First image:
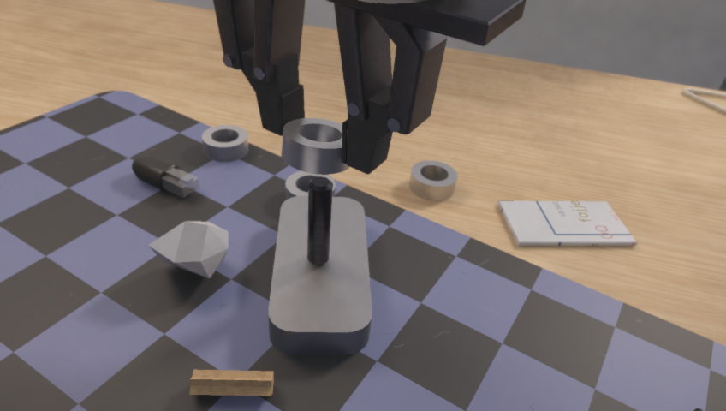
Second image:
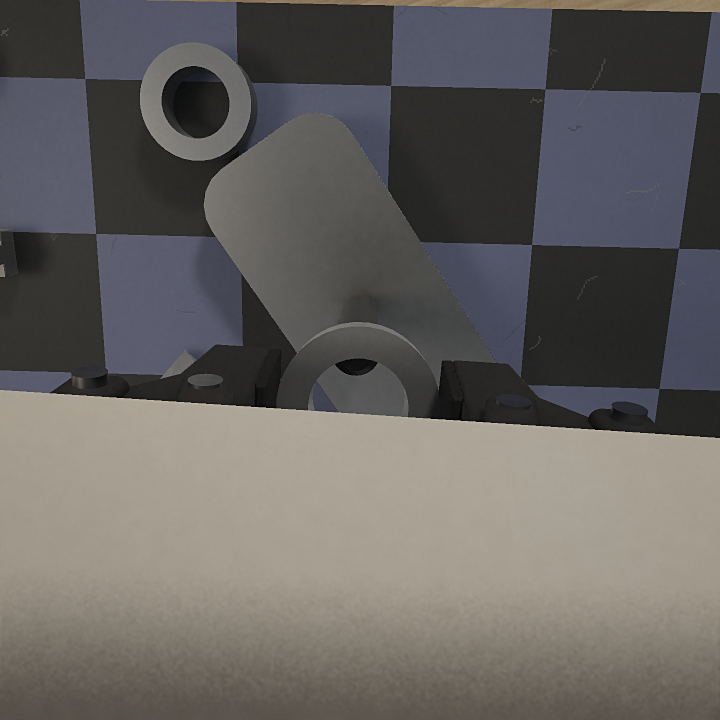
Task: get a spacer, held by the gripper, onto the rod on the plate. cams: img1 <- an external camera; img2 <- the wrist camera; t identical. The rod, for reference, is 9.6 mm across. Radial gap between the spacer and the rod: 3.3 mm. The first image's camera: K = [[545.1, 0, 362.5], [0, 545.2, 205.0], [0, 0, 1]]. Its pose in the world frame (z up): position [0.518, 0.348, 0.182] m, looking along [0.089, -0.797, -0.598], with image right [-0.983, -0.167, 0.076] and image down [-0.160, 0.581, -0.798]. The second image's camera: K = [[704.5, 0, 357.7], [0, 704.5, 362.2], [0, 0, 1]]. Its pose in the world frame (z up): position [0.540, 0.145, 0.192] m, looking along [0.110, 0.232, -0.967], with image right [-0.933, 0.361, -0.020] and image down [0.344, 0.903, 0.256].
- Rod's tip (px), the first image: (320, 181)
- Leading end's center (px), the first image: (317, 157)
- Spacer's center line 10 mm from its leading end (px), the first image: (320, 133)
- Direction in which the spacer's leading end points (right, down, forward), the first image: [-0.15, 0.85, 0.50]
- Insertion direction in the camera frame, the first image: [-0.08, 0.80, 0.60]
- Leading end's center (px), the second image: (358, 397)
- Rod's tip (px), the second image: (355, 353)
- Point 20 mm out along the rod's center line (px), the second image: (352, 383)
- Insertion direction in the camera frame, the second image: [0.02, -0.26, 0.97]
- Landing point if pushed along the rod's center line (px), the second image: (360, 376)
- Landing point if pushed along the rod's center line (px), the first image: (316, 187)
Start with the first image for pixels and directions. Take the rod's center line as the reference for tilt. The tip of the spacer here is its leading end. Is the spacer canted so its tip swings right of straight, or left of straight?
Left
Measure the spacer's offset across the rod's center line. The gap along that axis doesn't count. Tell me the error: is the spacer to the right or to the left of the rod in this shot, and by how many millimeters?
To the left, 1.8 millimeters
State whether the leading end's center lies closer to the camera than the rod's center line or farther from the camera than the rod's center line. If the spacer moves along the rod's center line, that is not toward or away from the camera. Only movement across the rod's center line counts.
Closer
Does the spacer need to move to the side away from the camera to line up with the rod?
Yes
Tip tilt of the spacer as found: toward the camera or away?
As found, the tip is tilted 6° toward the camera.
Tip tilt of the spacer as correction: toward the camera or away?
As correction, the tip should be tilted 6° away from the camera.
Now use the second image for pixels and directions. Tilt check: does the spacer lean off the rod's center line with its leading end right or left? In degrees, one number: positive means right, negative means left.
0
